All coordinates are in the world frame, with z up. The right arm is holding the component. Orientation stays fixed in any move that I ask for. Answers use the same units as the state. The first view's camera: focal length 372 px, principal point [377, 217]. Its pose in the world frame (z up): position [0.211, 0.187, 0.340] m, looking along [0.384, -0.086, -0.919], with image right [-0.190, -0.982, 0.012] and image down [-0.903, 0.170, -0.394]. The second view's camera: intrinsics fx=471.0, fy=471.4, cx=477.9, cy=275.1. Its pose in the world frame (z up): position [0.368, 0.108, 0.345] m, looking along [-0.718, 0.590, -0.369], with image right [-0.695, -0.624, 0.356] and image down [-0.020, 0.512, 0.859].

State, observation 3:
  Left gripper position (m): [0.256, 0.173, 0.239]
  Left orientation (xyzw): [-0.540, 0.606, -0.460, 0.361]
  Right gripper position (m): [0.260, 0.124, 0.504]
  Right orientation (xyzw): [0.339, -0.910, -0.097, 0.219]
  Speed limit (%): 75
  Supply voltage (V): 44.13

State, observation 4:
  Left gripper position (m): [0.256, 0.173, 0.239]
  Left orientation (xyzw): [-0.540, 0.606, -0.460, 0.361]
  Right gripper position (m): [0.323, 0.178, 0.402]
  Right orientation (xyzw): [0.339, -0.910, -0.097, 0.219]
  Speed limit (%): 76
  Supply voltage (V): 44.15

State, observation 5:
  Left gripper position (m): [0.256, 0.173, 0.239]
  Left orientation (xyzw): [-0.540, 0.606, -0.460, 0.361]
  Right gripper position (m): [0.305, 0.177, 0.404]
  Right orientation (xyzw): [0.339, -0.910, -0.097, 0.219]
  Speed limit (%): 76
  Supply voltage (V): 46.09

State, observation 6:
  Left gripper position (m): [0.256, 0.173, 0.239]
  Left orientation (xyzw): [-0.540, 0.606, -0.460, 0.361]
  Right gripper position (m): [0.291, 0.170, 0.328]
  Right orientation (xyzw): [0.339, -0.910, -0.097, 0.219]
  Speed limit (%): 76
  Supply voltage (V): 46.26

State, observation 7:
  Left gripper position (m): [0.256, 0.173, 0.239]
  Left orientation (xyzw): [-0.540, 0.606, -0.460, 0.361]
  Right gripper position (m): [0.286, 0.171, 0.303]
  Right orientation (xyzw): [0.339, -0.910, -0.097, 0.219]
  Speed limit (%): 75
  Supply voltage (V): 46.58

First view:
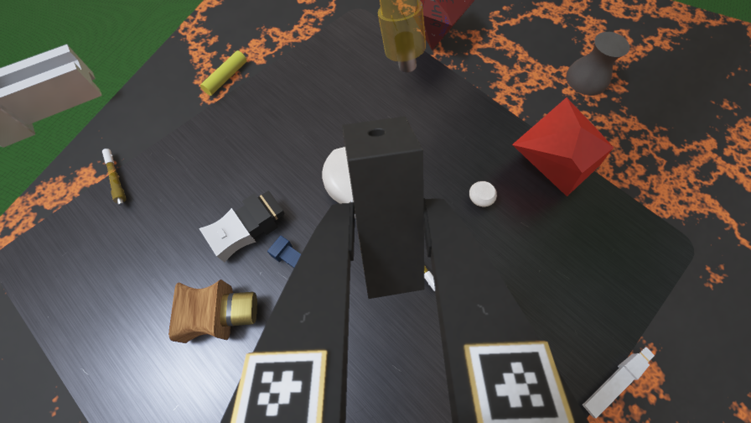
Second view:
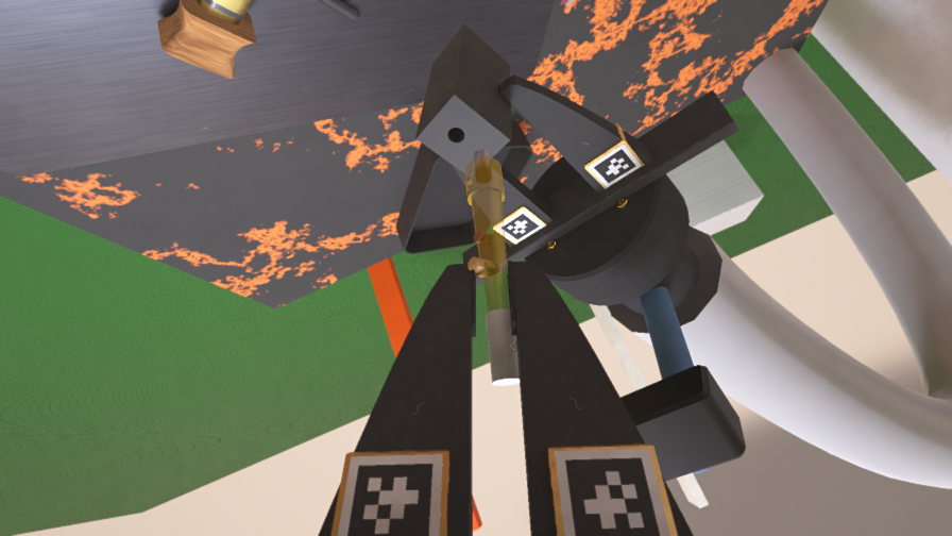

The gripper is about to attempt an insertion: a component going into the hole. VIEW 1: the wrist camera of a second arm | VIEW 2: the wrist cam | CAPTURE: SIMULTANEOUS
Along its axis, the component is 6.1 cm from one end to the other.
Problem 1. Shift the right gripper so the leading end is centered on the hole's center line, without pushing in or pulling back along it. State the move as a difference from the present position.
[0.003, 0.009, -0.002]

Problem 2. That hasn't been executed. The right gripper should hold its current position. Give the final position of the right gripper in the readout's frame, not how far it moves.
[0.286, 0.171, 0.303]
